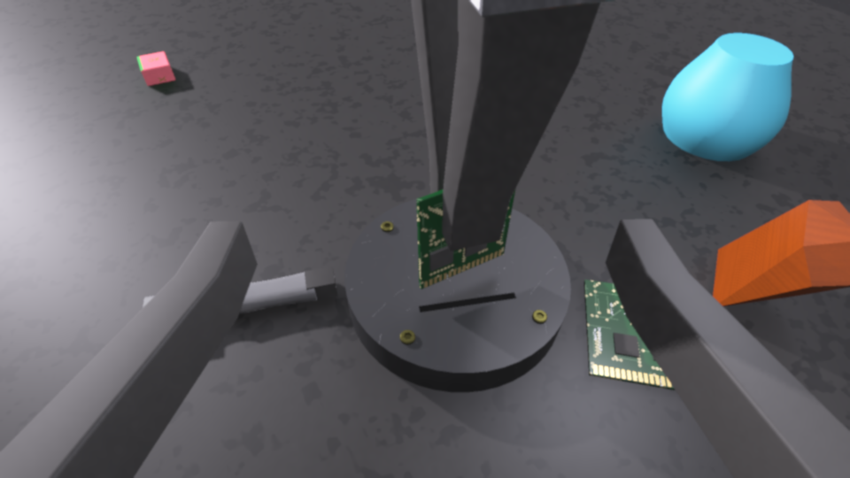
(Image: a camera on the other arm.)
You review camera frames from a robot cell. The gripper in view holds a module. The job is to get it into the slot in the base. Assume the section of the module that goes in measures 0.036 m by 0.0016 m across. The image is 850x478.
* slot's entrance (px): (468, 302)
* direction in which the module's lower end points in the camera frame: [0.01, 0.66, 0.75]
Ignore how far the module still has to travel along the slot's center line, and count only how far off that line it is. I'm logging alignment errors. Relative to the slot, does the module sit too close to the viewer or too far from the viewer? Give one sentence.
It sits too far from the viewer.
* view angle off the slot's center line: 35.6°
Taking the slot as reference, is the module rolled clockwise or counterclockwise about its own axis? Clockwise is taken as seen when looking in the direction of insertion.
counterclockwise
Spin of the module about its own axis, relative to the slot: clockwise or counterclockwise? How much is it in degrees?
16.6° counterclockwise
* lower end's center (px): (462, 270)
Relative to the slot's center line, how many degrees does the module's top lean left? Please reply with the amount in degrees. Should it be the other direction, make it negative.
1.3
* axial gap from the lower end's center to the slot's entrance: 7.5 mm
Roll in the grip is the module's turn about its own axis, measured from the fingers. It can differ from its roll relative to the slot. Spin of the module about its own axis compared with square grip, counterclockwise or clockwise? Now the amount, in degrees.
11.9° counterclockwise
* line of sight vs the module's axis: 37.9°
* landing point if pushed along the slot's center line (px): (461, 282)
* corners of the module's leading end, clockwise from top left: (419, 286), (501, 251), (503, 254), (421, 290)
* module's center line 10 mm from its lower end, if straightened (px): (464, 253)
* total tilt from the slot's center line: 1.9°
